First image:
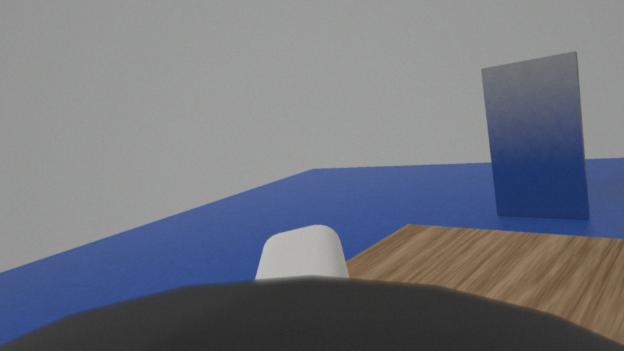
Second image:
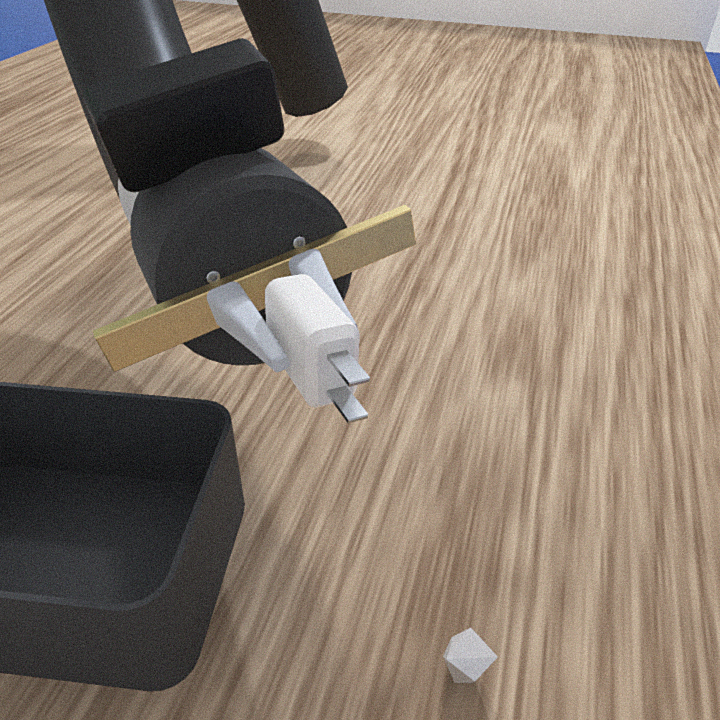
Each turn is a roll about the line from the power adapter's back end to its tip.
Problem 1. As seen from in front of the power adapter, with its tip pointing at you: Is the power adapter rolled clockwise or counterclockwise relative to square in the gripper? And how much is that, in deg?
clockwise, 14 degrees
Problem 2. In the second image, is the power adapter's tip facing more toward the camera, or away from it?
toward
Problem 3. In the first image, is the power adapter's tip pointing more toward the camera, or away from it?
away
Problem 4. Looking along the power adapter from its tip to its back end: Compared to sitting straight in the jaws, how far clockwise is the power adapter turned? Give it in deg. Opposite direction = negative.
14
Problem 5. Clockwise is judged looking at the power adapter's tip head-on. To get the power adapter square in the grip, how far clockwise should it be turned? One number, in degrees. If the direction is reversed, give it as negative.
-14
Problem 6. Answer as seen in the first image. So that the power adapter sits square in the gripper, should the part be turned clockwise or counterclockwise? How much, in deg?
clockwise, 14 degrees
